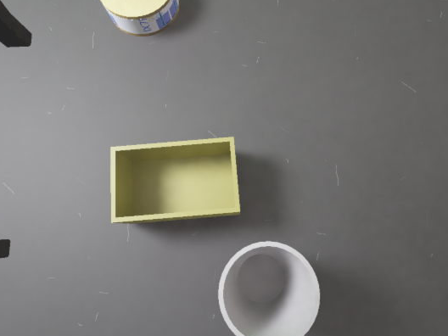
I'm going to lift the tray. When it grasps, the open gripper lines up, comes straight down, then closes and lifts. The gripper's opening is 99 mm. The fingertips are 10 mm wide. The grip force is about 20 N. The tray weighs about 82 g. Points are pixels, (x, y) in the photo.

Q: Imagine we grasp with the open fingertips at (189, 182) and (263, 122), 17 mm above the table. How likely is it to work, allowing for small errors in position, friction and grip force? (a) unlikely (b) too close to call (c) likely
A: c
